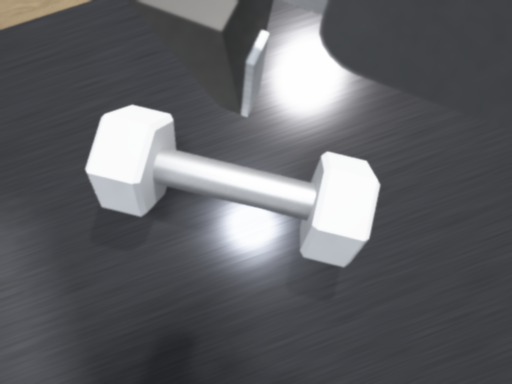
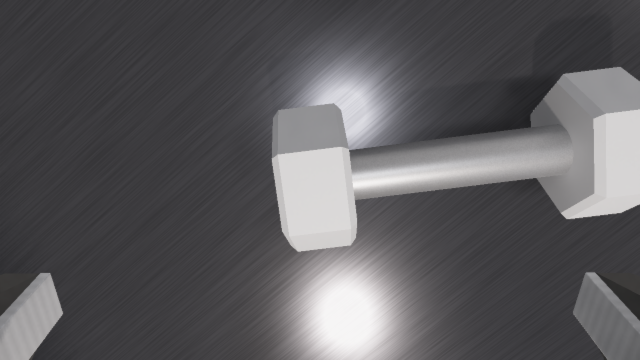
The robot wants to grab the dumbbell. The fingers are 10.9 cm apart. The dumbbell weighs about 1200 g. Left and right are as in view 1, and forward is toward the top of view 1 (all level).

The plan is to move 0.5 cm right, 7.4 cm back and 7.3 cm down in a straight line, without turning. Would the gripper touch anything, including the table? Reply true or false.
false
